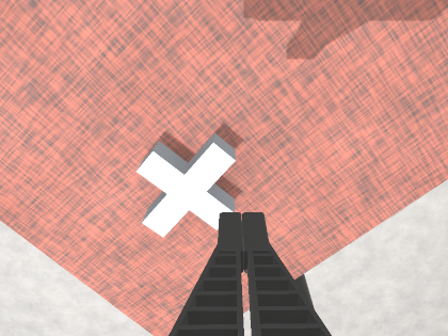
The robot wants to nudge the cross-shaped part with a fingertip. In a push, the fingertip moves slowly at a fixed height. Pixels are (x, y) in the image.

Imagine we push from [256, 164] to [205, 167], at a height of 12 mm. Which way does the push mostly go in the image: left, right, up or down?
left

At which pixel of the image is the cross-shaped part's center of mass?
[188, 186]

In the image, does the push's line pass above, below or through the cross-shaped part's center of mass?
Above it

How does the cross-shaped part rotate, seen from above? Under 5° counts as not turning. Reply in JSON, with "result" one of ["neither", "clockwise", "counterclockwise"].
{"result": "counterclockwise"}
